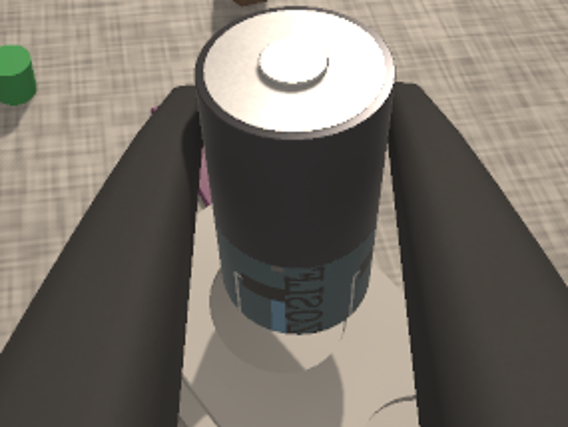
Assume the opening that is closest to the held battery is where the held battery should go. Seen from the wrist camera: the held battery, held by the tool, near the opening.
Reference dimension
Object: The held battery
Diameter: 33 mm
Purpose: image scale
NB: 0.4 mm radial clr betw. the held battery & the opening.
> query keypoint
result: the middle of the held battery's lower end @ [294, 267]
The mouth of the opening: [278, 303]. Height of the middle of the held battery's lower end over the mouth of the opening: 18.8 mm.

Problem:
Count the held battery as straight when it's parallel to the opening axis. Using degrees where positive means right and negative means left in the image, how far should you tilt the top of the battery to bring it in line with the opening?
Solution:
9°
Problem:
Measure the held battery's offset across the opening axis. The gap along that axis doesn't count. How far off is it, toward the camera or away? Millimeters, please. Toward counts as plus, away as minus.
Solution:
-0.9 mm
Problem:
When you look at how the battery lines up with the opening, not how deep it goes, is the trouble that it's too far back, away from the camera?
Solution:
Yes
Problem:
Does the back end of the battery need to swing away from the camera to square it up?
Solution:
No
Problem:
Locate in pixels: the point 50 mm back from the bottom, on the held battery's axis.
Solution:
[293, 111]
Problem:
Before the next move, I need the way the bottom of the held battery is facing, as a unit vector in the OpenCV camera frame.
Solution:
[0.10, 0.71, 0.70]
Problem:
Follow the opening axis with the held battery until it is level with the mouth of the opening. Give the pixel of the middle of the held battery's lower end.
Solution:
[284, 302]
